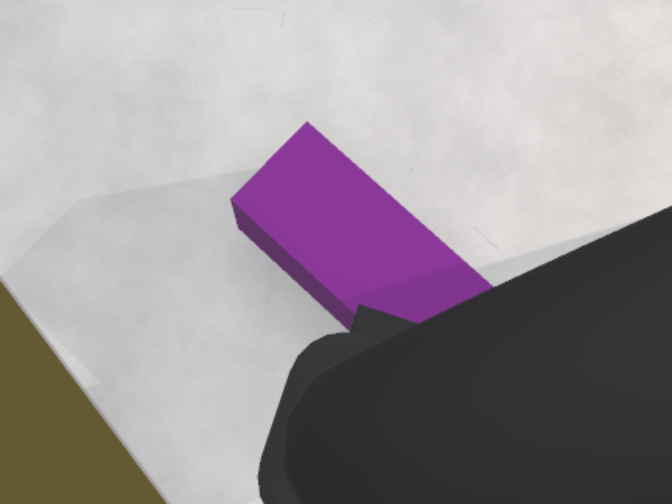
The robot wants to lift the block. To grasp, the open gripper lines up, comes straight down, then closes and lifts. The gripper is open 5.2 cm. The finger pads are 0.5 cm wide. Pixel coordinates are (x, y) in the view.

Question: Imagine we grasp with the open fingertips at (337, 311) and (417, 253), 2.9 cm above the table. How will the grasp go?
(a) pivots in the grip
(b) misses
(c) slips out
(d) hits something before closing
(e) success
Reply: d
